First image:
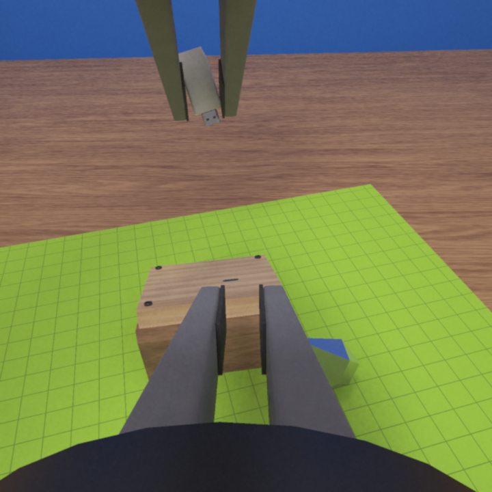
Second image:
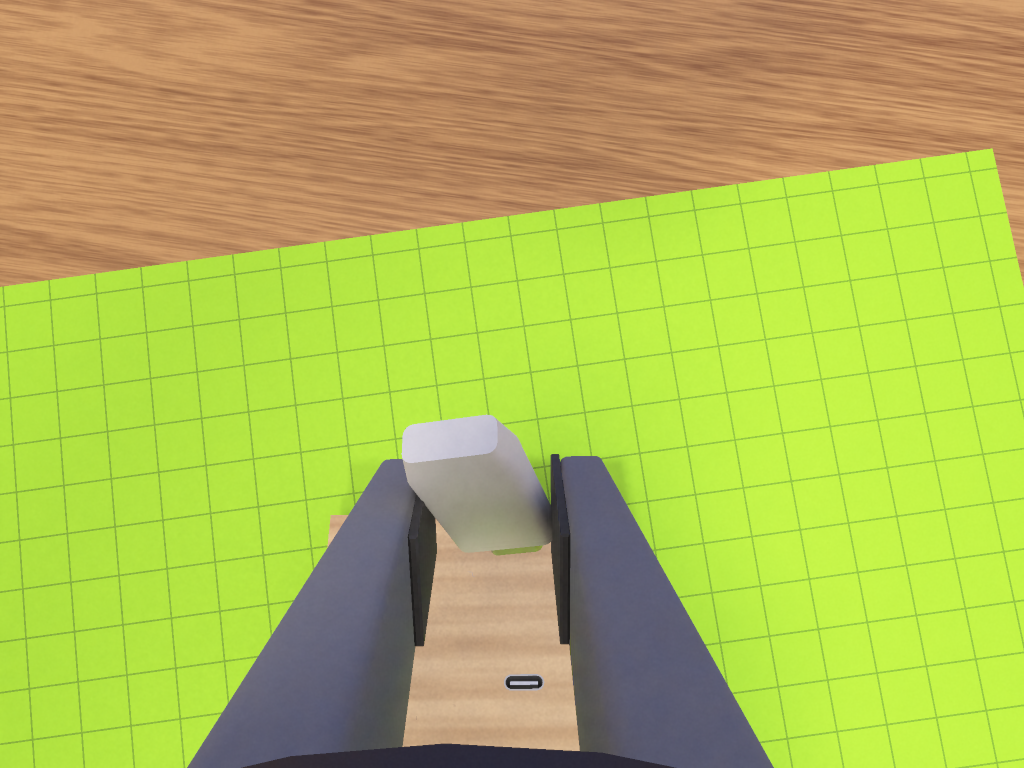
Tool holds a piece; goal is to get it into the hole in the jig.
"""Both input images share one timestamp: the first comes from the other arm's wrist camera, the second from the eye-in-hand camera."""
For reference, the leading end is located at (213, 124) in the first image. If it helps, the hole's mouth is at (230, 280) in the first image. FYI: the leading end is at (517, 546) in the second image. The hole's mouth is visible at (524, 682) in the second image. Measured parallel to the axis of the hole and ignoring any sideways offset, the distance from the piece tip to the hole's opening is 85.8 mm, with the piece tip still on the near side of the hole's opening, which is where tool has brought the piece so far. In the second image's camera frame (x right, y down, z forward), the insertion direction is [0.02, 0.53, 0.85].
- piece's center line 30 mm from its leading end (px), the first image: (193, 64)
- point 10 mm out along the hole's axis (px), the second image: (524, 671)
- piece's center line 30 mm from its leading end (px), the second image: (464, 462)
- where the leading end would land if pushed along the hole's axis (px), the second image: (518, 683)
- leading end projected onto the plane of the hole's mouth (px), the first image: (228, 280)

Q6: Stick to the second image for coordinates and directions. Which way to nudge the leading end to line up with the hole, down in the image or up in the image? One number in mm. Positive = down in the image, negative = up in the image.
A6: 0

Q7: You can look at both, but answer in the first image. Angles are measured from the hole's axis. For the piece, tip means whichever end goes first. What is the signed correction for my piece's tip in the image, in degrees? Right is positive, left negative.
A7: -12.8°

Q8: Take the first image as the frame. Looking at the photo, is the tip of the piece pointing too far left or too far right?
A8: It's pointing too far right.
